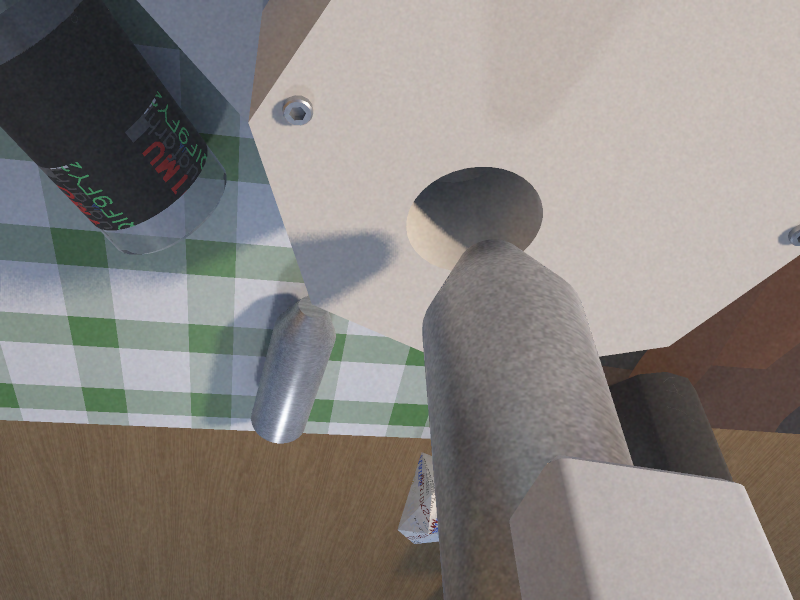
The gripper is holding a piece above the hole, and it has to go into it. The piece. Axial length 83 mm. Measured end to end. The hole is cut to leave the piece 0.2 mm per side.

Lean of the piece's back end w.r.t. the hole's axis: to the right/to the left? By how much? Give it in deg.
1 degree left

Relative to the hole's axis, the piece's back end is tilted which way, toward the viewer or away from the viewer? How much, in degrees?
5 degrees toward

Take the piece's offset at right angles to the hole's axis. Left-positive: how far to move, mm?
1.3 mm

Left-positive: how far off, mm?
-1.3 mm

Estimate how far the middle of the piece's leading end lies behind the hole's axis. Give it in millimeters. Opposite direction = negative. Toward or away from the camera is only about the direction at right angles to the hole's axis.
-2.6

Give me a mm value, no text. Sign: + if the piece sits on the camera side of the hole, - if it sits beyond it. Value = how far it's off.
2.6
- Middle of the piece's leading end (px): (490, 265)
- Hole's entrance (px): (474, 222)
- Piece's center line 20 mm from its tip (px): (505, 343)
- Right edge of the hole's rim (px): (542, 207)
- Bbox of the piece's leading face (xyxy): [457, 239, 523, 290]
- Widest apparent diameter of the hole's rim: 138 px
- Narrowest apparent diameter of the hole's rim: 102 px
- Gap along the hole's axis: 15.4 mm
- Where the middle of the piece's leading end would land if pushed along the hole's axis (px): (479, 211)
